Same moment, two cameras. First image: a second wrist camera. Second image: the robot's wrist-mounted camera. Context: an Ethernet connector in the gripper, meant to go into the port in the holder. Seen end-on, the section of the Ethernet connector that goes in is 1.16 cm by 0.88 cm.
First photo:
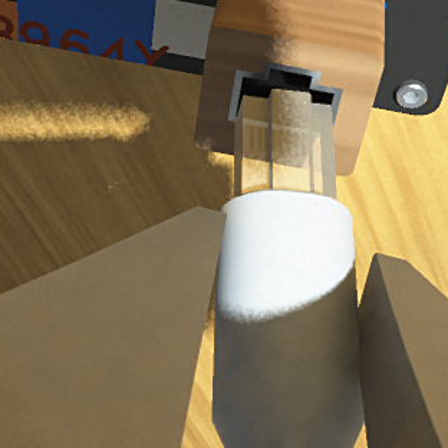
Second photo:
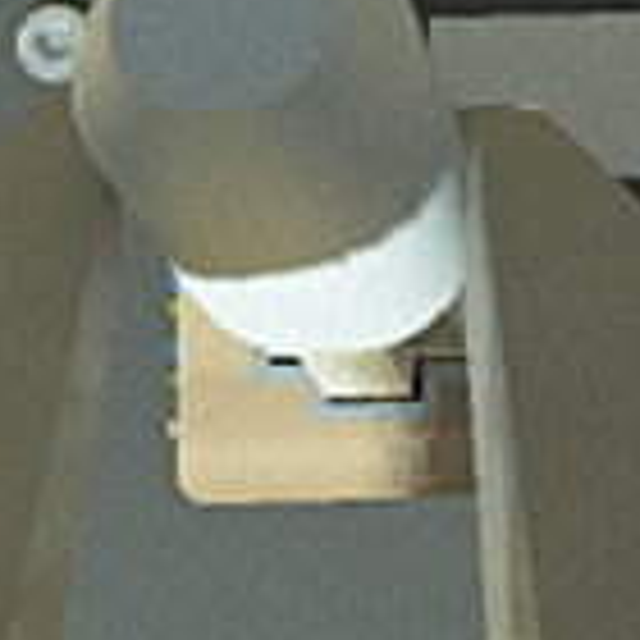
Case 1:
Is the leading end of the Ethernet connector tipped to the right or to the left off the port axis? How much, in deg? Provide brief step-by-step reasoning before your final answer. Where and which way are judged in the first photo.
Leading end at x=282, y=113
30 mm back along its center line: x=286, y=337
If it were straight, that would be at x=256, y=299
The difference has a component of 36.0 px to the right
At about 9.22 px/mm, that's 36.0 / 9.22 = 3.9 mm
Its tail end leans asin(3.9 / 30) = 7° that way, so its leading end points to the left
=> left, 7°
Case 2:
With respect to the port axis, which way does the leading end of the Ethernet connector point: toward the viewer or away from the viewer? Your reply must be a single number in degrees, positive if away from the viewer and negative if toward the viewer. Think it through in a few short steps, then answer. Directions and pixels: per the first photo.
Leading end at x=282, y=113
30 mm back along its center line: x=286, y=337
If it were straight, that would be at x=256, y=299
The difference has a component of 41.8 px away from the viewer
At about 5.69 px/mm, that's 41.8 / 5.69 = 7.3 mm
Its tail end leans asin(7.3 / 30) = 14° that way, so its leading end points toward the viewer
=> -14
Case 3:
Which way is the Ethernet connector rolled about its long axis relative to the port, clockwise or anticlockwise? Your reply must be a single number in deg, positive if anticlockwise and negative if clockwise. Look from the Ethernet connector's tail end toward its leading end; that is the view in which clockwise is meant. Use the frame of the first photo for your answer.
-3
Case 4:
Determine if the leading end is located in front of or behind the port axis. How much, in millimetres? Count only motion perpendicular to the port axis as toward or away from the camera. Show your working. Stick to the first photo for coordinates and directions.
Leading end at x=282, y=113, port at x=284, y=105
Gap along the axis ≈ 1.7 mm
Pushed straight in, it lands at x=283, y=104
Its miss has a component of 0.3 px toward the viewer
Scale that way ≈ 5.68 px/mm
Offset = 0.3 / 5.68 = 0.1 mm
=> in front, 0.1 mm
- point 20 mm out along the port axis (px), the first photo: x=268, y=217
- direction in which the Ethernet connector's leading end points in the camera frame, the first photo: [0.03, -0.78, 0.63]
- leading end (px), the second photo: x=374, y=299
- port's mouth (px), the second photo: x=373, y=299
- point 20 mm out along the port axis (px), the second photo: x=370, y=285
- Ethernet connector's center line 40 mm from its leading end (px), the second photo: x=240, y=56
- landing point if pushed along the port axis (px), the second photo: x=374, y=300
